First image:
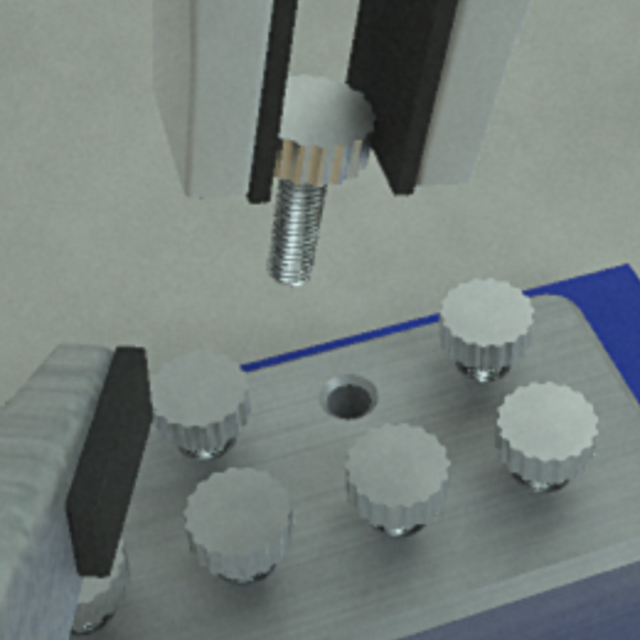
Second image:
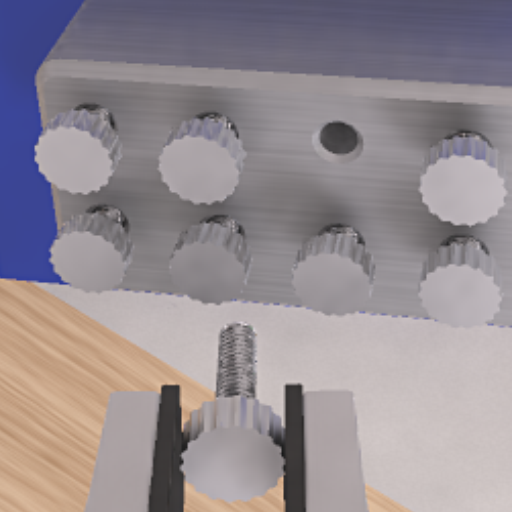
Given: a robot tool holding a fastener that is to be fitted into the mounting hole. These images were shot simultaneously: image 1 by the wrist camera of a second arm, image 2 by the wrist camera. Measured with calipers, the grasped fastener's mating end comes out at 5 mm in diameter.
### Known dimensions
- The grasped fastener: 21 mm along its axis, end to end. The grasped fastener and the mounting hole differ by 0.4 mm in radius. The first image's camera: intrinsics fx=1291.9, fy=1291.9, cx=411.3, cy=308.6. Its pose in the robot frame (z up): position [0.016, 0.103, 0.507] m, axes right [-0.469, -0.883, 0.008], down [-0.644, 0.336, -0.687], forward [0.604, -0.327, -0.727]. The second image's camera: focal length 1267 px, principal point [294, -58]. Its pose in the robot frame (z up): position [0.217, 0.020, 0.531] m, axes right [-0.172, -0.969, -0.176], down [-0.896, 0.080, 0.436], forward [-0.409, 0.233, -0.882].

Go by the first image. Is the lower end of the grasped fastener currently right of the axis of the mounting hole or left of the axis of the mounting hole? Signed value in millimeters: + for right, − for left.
-6.0
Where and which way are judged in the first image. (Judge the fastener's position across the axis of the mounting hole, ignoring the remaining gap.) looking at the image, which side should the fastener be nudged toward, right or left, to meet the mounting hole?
right
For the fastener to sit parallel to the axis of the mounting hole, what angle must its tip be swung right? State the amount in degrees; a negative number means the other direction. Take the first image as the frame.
+10.3
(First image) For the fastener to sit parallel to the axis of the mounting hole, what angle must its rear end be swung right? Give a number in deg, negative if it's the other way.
-10.3
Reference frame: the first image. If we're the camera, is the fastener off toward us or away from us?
toward us
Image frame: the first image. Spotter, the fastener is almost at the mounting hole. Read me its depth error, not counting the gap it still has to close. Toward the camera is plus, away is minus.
+9.5 mm
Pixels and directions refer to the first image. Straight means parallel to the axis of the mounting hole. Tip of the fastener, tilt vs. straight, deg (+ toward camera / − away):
3.1°
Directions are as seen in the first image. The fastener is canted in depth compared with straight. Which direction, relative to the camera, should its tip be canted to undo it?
Away from the camera
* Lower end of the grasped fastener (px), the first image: [288, 271]
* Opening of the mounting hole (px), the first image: [348, 397]
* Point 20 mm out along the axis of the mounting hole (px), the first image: [344, 288]
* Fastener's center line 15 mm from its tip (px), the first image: [307, 157]
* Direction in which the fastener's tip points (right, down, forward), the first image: [-0.18, 0.73, 0.66]
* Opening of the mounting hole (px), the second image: [337, 142]
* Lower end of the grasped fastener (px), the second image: [238, 335]
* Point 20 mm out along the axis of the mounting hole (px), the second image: [315, 228]
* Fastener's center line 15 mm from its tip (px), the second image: [234, 426]
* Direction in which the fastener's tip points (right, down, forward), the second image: [-0.01, -0.43, 0.90]
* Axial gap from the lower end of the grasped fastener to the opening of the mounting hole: 32.8 mm
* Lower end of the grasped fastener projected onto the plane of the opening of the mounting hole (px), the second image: [285, 180]
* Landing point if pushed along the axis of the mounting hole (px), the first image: [305, 459]
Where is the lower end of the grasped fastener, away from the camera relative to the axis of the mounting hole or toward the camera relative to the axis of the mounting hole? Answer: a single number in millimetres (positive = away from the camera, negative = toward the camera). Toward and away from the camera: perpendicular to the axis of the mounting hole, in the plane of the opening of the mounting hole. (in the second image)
+9.5
